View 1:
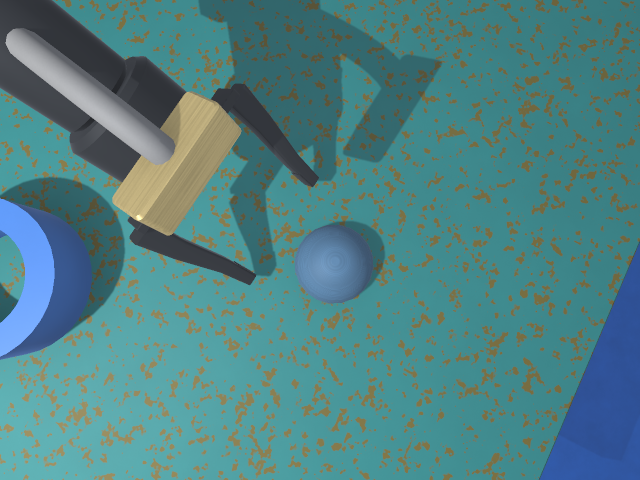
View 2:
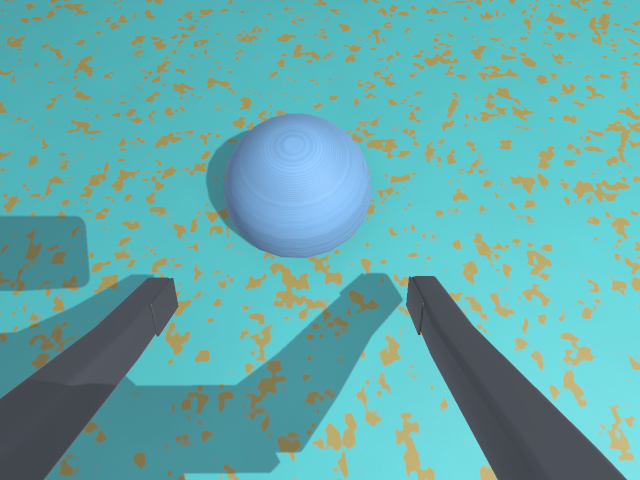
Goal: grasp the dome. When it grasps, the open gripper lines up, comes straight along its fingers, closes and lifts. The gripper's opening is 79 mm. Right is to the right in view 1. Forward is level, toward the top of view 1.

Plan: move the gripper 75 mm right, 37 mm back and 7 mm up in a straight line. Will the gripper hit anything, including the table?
No
